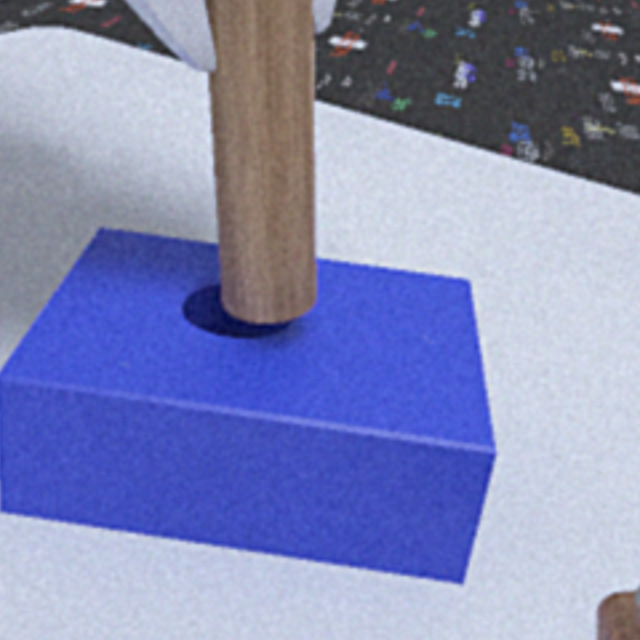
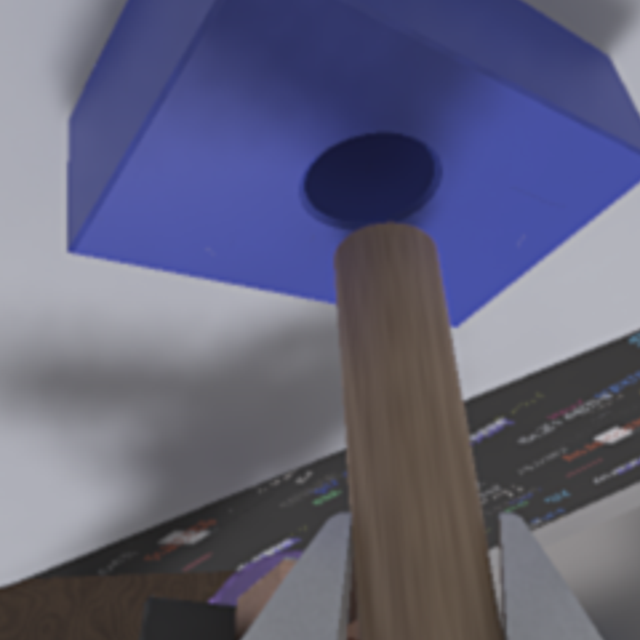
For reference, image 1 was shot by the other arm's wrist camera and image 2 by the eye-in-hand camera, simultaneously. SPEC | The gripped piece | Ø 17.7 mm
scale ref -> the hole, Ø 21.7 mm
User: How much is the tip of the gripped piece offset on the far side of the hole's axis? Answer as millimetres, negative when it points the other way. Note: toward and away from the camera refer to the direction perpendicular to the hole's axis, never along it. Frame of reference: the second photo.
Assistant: +10.4
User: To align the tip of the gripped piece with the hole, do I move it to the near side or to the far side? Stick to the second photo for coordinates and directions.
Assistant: near side
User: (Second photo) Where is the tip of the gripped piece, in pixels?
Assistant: (385, 257)
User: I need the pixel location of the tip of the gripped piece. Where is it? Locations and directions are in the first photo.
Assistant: (269, 297)
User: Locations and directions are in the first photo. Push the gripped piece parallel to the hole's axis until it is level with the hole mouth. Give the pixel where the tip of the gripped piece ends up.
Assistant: (265, 332)
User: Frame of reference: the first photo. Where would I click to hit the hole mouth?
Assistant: (237, 306)
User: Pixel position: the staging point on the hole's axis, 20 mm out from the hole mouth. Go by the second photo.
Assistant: (398, 286)
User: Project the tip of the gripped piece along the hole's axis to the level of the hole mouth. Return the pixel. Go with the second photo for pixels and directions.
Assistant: (377, 223)
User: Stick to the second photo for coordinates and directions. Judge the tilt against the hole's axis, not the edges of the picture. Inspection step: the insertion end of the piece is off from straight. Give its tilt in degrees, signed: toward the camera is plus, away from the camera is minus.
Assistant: -5°
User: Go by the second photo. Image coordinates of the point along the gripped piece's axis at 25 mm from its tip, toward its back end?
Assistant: (401, 386)
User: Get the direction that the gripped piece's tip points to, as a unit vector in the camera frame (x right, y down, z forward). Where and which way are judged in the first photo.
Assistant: [0.02, 0.90, 0.44]
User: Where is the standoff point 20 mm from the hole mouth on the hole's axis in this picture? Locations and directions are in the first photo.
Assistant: (245, 214)
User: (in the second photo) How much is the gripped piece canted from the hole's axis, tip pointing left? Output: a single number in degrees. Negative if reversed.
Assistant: -6
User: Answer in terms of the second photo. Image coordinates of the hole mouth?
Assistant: (372, 184)
